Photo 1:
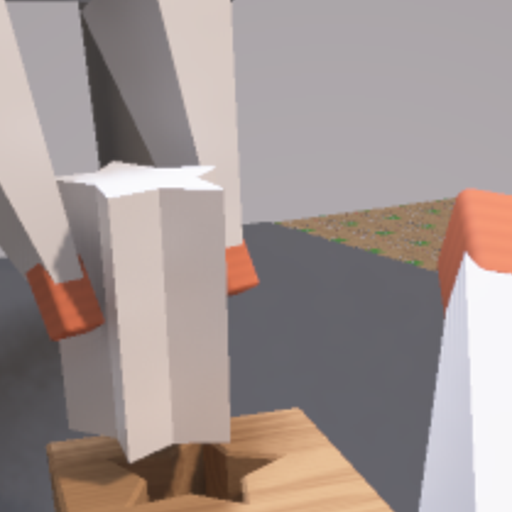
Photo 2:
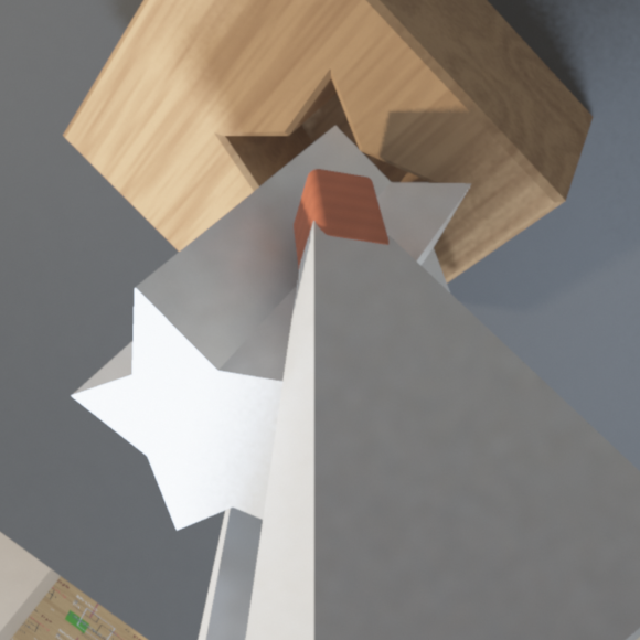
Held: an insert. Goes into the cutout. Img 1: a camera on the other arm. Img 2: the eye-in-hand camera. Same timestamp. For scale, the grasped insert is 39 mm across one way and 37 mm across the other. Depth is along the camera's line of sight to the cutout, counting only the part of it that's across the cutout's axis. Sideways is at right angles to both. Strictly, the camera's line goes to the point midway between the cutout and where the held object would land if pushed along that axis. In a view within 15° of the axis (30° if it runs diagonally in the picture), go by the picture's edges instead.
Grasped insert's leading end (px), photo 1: [157, 424]
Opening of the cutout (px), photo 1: [194, 469]
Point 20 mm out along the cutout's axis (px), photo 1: [189, 389]
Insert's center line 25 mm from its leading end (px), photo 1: [150, 325]
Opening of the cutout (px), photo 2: [316, 192]
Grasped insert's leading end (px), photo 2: [369, 238]
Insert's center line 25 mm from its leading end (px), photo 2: [311, 306]
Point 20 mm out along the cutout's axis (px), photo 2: [273, 239]
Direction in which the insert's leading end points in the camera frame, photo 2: [0.49, -0.52, 0.70]
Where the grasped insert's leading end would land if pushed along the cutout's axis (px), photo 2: [382, 219]
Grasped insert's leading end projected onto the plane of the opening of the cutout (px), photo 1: [159, 453]

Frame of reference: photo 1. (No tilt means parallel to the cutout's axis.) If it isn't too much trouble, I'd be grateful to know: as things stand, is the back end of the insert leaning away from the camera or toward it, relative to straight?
Toward

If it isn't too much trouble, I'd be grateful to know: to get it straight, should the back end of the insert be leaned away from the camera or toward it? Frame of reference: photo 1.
Away

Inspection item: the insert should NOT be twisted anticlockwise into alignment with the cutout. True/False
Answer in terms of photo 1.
True

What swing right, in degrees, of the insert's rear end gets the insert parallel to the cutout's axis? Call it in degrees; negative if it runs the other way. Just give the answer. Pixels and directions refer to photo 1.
-1

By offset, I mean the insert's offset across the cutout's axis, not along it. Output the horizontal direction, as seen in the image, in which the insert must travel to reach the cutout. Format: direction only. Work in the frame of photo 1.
right

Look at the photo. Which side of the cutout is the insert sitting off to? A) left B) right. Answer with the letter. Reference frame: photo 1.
A

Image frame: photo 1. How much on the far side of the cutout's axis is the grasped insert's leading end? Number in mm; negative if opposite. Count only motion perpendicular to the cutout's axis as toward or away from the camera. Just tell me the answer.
+10.7

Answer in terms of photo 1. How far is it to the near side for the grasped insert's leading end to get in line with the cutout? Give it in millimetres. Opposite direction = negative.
+10.7

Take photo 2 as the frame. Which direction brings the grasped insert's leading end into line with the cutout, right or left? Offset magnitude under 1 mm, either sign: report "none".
Left

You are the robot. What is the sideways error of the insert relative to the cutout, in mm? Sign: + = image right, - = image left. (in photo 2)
+12.6 mm
